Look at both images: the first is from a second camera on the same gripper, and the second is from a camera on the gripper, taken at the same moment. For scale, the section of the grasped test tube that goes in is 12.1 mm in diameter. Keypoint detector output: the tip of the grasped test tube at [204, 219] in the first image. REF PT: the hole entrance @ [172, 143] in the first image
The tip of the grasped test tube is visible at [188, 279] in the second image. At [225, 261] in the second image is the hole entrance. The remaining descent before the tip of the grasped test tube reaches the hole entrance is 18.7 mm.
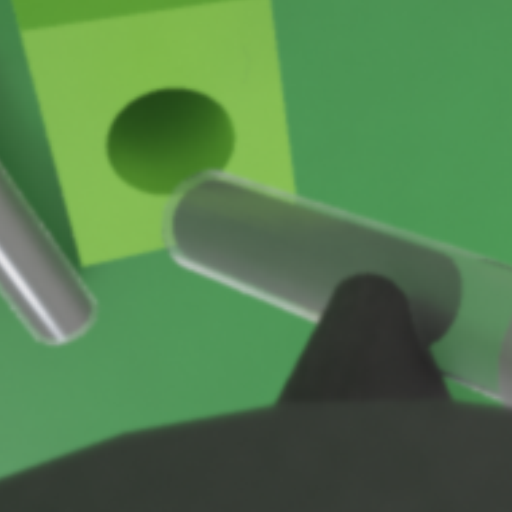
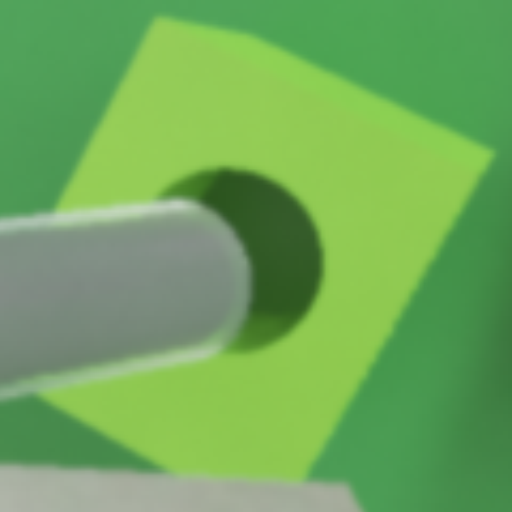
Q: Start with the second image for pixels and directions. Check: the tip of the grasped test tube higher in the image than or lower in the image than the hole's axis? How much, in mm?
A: 0 mm
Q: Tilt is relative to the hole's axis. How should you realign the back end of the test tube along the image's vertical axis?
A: Tilt it up
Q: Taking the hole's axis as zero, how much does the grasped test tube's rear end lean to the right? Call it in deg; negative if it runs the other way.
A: -26
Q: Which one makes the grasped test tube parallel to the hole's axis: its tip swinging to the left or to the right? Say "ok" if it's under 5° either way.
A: Left
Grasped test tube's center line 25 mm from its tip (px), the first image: [333, 266]
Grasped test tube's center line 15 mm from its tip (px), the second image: [61, 299]
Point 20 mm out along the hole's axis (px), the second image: [185, 282]
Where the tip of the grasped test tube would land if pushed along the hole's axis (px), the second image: [225, 259]
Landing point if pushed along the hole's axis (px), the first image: [172, 143]
